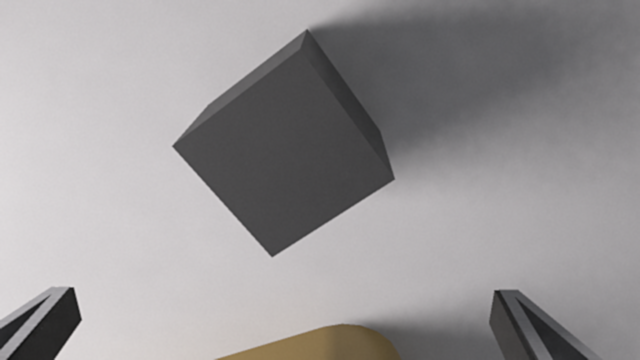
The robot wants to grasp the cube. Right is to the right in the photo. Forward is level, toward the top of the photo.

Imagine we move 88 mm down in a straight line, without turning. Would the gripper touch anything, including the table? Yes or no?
Yes
